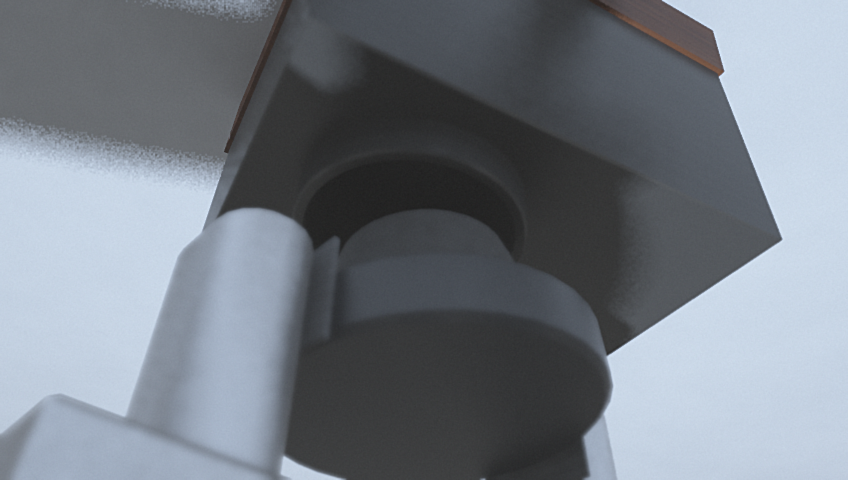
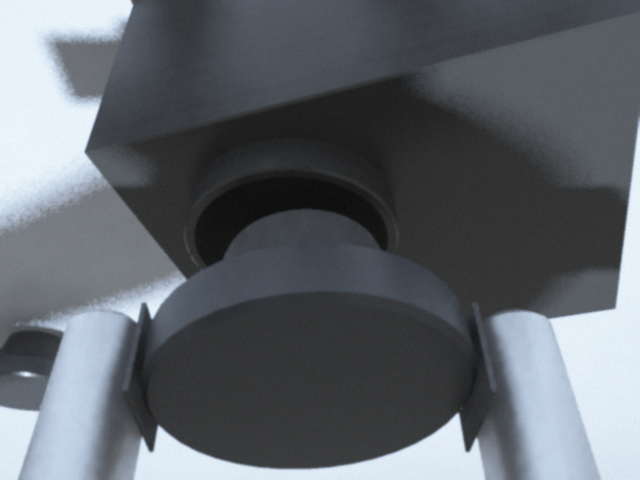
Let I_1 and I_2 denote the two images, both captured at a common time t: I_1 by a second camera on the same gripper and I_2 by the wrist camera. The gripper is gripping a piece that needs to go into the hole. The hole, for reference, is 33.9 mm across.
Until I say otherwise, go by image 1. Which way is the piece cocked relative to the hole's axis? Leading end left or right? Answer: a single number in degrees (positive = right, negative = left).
-5
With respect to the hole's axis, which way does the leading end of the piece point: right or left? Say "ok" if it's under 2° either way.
Left
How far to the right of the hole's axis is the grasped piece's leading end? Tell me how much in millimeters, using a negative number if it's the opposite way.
2.4
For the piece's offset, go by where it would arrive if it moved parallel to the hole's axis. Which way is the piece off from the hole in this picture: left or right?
right
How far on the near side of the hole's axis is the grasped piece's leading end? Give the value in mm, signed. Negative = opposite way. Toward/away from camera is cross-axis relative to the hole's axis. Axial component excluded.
-0.4
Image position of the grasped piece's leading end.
x=422, y=267
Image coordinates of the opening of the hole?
x=408, y=237
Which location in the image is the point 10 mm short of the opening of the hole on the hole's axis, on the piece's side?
x=405, y=288
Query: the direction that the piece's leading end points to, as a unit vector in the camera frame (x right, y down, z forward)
[-0.05, -0.75, 0.66]
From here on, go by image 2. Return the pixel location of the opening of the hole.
x=291, y=244
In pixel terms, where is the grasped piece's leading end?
x=302, y=265
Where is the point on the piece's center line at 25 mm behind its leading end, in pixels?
x=311, y=399
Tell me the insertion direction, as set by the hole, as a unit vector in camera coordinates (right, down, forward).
[0.00, -0.78, 0.63]
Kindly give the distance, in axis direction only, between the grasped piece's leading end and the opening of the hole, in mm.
5.5 mm
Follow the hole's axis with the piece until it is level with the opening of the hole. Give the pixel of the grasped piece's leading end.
x=302, y=239
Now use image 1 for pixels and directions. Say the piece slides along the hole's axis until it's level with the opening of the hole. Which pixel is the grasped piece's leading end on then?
x=424, y=240
